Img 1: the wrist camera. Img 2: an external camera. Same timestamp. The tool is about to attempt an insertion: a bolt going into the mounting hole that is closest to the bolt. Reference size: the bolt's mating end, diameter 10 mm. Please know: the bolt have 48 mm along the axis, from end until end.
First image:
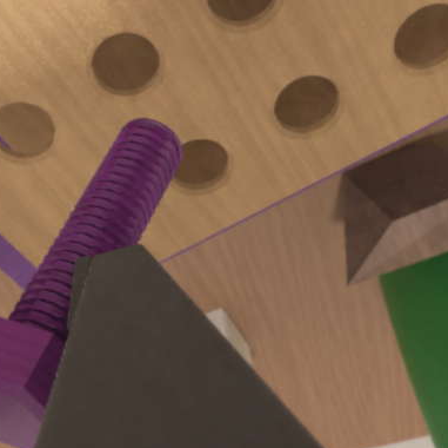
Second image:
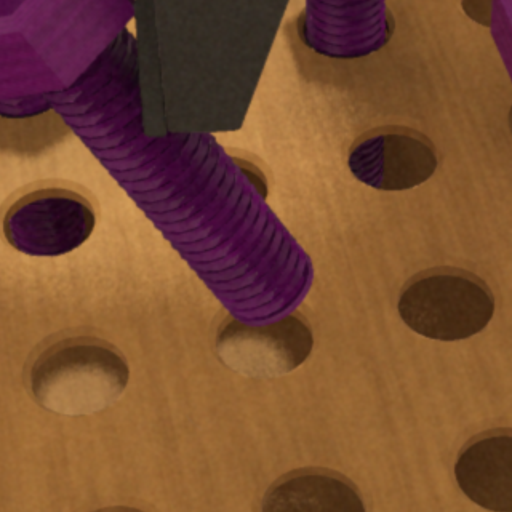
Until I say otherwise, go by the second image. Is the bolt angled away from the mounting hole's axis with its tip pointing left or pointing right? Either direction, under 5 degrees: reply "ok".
Right

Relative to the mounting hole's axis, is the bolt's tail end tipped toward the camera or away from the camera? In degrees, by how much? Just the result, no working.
Away, 3 degrees

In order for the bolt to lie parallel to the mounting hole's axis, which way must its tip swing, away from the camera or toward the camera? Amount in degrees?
Away, 3 degrees

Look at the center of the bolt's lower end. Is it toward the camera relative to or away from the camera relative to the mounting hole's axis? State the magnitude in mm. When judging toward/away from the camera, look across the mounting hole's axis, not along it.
Toward, 5 mm

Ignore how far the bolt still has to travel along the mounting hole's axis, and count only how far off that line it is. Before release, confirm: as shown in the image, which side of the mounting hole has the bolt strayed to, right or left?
Right
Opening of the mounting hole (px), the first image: (126, 68)
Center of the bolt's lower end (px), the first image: (152, 143)
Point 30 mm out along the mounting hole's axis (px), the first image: (137, 189)
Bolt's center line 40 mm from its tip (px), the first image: (29, 362)
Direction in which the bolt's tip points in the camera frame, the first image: [0.38, -0.77, 0.52]
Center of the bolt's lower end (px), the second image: (272, 288)
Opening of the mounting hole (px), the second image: (264, 333)
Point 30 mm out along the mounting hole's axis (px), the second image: (251, 140)
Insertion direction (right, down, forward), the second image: [0.04, 0.65, 0.76]
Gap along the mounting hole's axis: 14 mm
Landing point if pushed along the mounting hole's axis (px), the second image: (277, 371)
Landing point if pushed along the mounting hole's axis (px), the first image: (146, 93)

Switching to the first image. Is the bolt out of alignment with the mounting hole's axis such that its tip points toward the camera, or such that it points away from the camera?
Toward

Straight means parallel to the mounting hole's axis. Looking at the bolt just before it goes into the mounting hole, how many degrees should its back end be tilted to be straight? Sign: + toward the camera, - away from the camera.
+6°
